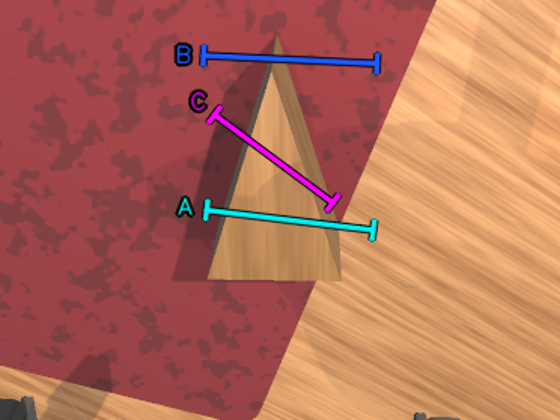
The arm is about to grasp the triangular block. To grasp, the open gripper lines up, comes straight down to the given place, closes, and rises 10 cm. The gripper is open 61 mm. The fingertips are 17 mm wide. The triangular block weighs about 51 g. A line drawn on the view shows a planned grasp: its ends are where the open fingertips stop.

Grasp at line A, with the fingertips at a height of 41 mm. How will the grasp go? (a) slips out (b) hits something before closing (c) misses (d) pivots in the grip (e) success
c
